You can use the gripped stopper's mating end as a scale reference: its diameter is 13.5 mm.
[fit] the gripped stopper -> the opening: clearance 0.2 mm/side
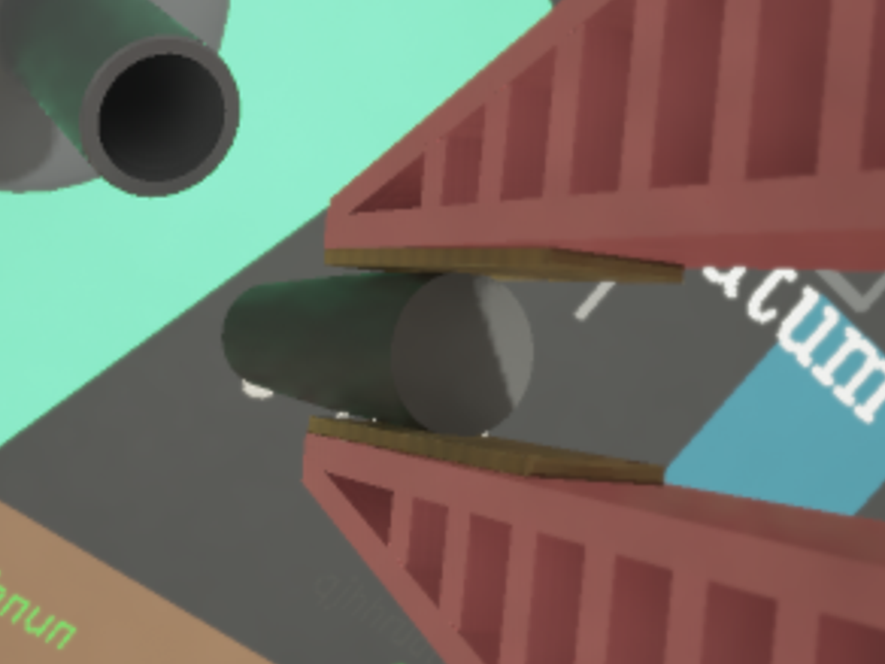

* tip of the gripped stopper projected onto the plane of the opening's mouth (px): [239, 301]
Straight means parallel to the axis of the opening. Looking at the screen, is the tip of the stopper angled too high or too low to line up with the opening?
Too low
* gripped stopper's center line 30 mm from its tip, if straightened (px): [388, 470]
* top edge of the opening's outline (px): [162, 53]
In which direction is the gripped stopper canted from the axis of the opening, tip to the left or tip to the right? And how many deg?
left, 6°
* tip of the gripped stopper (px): [269, 335]
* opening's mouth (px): [162, 118]
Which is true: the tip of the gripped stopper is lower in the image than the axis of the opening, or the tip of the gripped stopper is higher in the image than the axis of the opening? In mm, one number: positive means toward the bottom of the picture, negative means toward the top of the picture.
22.0
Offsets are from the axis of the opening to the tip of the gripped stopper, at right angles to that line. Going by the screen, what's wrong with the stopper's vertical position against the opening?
It's low
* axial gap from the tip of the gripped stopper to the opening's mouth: 9.3 mm
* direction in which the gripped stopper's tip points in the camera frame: [-0.39, -0.02, 0.92]
